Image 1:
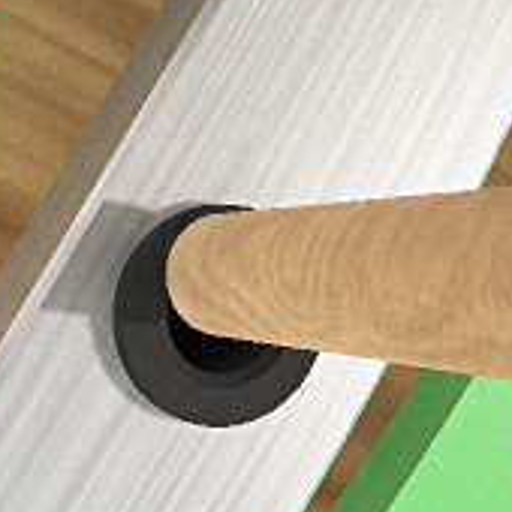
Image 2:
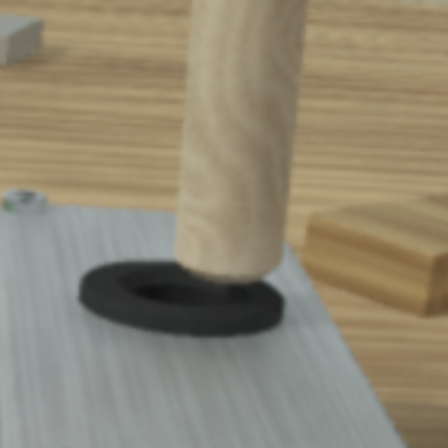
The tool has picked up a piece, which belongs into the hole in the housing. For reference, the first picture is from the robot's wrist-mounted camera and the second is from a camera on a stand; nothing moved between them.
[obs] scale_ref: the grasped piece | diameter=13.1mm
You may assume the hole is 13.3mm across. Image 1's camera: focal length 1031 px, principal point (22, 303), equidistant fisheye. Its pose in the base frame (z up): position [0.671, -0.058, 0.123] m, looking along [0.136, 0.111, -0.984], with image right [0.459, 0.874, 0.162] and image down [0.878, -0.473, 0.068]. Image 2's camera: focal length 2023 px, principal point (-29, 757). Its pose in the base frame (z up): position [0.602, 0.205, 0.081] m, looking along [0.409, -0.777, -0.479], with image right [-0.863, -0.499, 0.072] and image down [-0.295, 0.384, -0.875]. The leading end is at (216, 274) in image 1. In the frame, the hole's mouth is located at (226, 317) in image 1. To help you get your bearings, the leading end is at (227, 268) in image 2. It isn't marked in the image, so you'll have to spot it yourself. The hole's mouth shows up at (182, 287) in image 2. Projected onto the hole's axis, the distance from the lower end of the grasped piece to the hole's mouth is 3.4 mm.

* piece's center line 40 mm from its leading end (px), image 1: (440, 281)
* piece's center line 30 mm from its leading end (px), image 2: (249, 13)
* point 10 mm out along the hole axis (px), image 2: (192, 206)
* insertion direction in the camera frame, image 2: [-0.07, 0.87, 0.48]
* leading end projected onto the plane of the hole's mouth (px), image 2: (223, 296)
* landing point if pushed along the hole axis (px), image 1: (205, 273)

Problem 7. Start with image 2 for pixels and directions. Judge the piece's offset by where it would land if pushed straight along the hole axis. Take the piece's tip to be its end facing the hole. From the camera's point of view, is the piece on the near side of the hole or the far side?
The near side.

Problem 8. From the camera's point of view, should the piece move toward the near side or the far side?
Toward the far side.

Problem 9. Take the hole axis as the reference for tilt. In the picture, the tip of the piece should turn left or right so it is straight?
left

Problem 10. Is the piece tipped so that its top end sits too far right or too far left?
left

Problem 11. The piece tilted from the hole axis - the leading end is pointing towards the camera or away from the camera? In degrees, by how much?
away, 5°

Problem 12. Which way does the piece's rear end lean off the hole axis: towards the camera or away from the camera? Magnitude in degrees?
towards, 5°
